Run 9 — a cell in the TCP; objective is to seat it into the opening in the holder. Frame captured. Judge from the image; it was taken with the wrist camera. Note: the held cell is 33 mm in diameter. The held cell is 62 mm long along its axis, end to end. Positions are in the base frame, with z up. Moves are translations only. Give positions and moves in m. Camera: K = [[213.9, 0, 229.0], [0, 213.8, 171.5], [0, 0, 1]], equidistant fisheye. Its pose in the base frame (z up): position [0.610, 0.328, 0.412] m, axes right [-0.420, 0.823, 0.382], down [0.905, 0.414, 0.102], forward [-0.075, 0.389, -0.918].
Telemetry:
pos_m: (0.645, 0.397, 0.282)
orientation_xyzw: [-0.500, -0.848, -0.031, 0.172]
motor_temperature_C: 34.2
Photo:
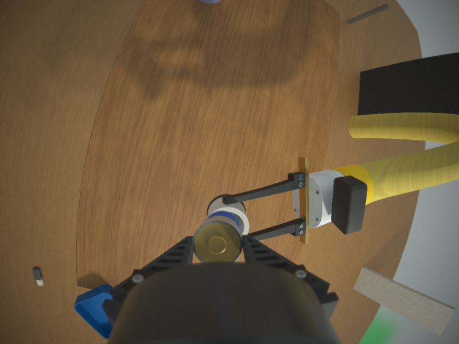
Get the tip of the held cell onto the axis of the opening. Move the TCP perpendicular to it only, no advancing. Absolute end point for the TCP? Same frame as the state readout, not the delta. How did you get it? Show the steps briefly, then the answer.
Now at (0.645, 0.397, 0.282)
Move by (0.003, 0.007, 0.002)
x: 0.645 + 0.003 = 0.648
y: 0.397 + 0.007 = 0.404
z: 0.282 + 0.002 = 0.284
Final answer: (0.648, 0.404, 0.284)
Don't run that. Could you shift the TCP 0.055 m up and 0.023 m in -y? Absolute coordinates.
(0.645, 0.374, 0.337)
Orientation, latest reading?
[-0.500, -0.848, -0.031, 0.172]
